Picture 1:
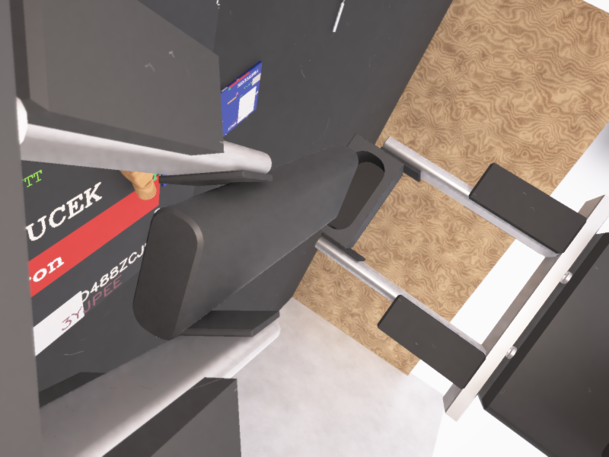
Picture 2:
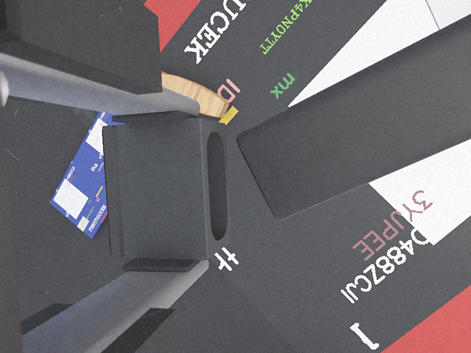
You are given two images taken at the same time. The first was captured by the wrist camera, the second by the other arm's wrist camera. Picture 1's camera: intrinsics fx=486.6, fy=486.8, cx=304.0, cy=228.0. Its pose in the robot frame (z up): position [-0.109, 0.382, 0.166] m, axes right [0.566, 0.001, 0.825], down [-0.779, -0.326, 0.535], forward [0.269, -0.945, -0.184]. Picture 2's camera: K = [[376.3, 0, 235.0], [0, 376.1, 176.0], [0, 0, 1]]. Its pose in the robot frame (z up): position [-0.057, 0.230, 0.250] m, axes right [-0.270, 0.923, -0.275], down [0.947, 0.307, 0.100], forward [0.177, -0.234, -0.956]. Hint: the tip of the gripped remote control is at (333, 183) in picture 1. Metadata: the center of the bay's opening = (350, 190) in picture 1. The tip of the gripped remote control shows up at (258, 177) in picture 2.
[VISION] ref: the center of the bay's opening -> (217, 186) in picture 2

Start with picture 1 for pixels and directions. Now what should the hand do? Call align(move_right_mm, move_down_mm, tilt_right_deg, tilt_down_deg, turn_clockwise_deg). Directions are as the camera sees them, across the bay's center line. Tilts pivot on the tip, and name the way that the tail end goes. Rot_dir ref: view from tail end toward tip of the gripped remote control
align(5.6, 1.5, 14, -18, 8)
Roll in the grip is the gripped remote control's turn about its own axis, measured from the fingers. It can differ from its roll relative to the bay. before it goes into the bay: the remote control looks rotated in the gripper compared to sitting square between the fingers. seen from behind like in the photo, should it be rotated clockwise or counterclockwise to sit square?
counterclockwise
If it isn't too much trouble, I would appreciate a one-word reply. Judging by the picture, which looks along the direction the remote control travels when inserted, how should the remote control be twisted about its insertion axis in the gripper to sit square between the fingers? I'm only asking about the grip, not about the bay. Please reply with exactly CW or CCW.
CCW
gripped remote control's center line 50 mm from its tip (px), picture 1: (275, 215)
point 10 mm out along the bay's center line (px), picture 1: (348, 187)
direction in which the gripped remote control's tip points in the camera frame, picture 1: [0.40, -0.28, 0.87]
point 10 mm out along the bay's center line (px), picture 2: (247, 185)
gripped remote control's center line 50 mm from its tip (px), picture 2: (410, 105)
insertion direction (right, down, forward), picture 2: [-0.96, 0.03, 0.29]
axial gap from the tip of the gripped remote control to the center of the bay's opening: 12 mm
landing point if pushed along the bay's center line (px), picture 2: (222, 178)
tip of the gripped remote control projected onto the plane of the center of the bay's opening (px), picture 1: (337, 186)
